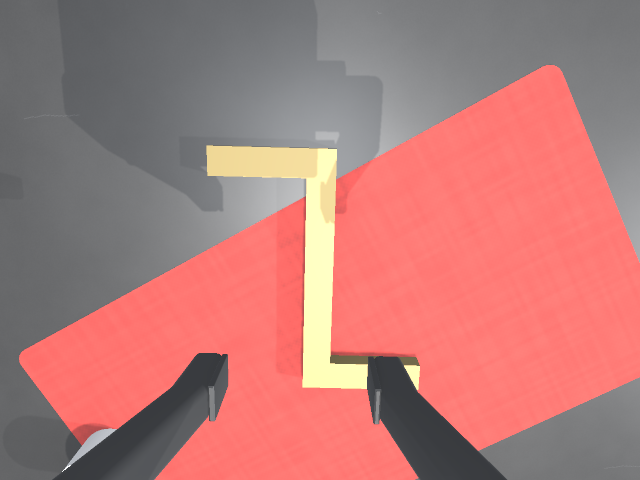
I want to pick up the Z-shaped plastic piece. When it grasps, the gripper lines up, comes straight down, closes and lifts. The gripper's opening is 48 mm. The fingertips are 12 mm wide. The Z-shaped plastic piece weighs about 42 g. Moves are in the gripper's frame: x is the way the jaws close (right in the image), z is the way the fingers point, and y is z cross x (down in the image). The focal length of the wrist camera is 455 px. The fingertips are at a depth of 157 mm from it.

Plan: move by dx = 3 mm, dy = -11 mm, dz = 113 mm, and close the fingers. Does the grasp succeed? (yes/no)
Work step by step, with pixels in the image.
Open fingertips: (272, 255) and (354, 257)
Their height above the table: 8 mm
Way in: clear.
The fingers overlap it by 4 mm from their tips.
Width at the pads: 16 mm
Once gripped, the pads press on it head-on.
Weight: about 42 g
Center of mass: (318, 272), 10 mm horizontally from the middle of where it's gripped
The pads can hold that.
Answer: yes
